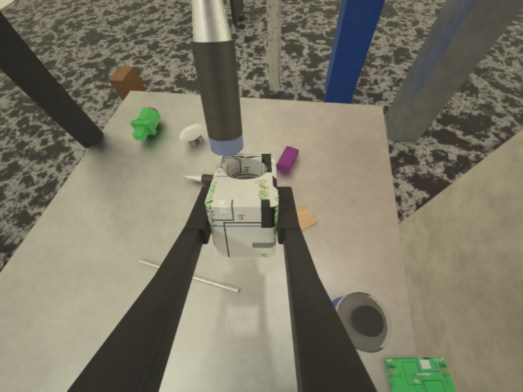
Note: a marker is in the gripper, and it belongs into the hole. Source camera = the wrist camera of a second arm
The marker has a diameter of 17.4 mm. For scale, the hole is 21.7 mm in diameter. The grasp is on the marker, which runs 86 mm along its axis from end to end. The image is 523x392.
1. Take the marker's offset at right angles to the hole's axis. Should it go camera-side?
Yes.

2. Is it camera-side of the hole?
No.

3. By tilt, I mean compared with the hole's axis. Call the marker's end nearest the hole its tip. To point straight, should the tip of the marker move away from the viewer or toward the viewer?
toward

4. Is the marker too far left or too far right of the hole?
left

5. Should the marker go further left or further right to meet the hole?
right
